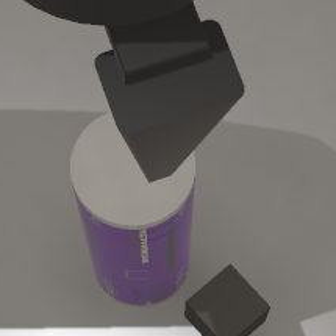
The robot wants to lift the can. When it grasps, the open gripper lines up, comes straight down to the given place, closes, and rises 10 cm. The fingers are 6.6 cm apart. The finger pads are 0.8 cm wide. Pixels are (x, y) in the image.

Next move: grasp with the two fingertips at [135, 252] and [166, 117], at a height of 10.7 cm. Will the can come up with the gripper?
Yes
